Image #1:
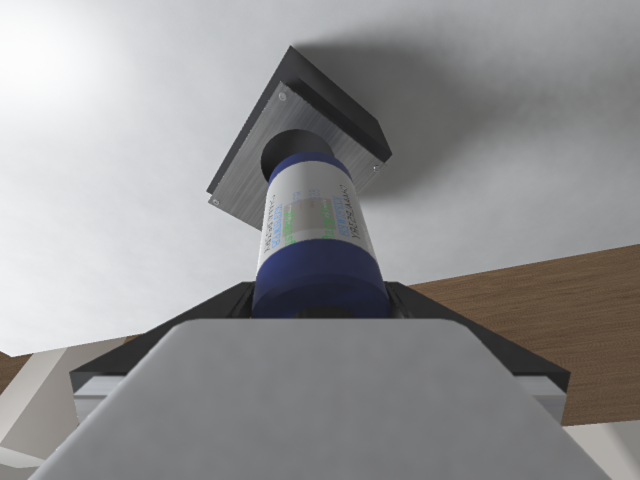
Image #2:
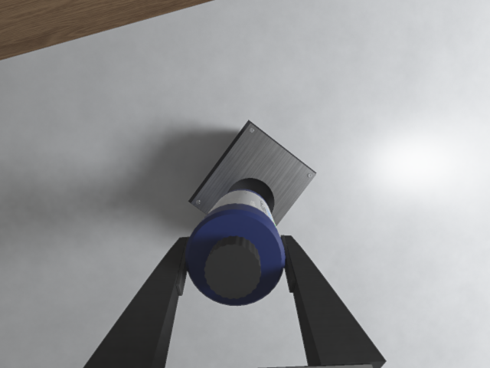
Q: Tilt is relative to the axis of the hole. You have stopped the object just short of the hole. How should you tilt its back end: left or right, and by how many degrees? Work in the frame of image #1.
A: Left, 4°

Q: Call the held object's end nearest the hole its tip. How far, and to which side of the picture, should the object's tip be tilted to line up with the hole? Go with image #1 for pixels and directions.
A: 4° to the right

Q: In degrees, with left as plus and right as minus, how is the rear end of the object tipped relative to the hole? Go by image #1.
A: -4°

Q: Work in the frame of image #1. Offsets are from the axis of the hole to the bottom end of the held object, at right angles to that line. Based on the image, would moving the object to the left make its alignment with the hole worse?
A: No

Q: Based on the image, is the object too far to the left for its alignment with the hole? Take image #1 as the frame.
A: No

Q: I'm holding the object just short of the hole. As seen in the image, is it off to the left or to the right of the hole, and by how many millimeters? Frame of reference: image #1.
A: To the right, 9.3 mm

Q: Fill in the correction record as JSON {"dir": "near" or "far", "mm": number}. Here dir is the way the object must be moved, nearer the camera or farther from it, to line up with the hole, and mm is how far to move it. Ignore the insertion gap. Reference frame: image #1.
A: {"dir": "far", "mm": 6.4}
